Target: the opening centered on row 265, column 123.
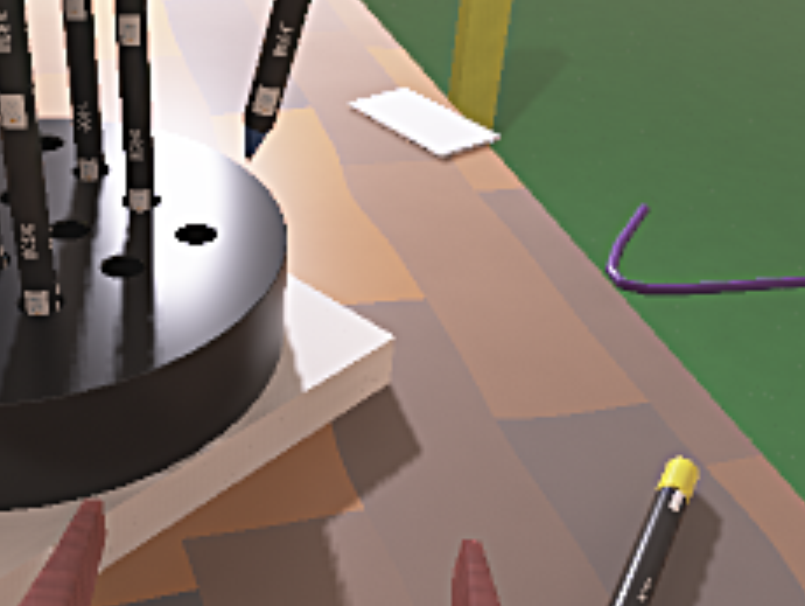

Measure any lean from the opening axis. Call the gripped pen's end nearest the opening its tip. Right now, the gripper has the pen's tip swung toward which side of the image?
Left

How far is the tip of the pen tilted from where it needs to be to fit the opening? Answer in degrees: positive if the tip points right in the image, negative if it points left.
-11°

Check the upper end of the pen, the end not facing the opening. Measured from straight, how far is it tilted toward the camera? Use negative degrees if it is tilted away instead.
11°

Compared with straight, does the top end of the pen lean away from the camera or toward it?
toward

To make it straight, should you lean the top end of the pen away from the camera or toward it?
away

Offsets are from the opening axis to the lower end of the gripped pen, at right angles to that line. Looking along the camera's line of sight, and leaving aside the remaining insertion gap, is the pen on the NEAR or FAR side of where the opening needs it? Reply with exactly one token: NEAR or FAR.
FAR

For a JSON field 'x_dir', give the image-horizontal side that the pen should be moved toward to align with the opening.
left

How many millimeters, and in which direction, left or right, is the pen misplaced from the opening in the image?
34.0 mm, right
